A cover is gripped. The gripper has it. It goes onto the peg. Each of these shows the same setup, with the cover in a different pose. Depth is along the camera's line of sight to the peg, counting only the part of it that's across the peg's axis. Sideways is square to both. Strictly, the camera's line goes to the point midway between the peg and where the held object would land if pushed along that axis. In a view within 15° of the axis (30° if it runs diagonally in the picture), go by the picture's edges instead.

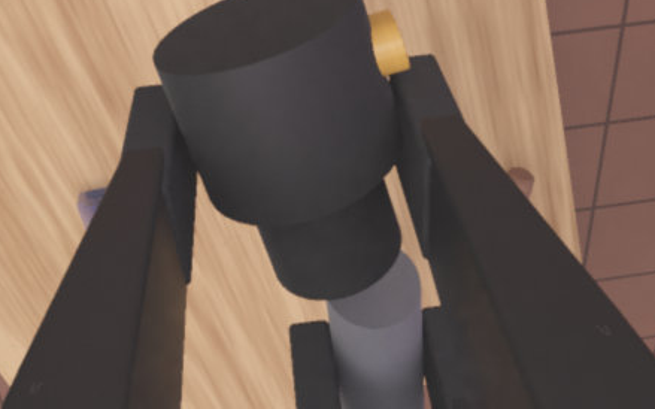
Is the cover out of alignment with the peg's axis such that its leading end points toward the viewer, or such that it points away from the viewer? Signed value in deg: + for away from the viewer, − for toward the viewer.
-13
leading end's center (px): [336, 248]
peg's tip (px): [371, 281]
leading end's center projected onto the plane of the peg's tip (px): [341, 284]

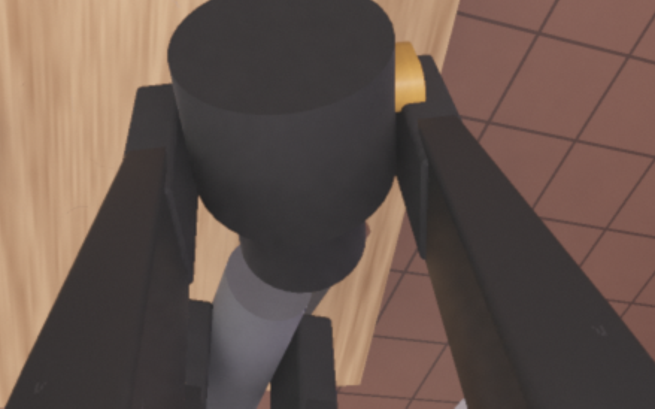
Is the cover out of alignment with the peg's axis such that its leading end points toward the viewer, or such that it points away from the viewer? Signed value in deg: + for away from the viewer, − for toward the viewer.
9
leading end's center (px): [302, 235]
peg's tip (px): [269, 277]
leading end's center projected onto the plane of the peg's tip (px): [280, 285]

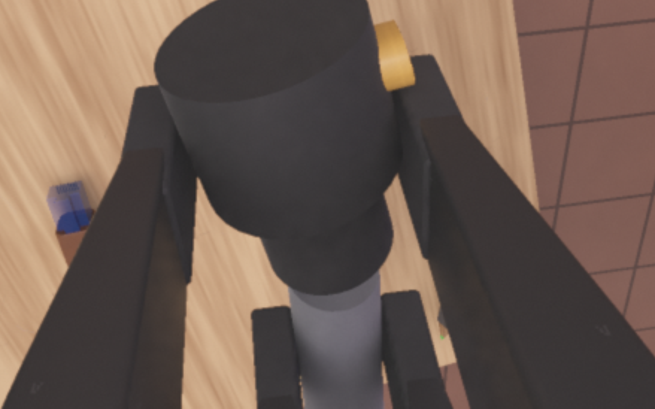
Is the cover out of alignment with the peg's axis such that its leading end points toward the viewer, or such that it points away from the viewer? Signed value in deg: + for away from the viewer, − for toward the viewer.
-5
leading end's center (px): [329, 238]
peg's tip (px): [332, 266]
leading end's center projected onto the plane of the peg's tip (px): [332, 266]
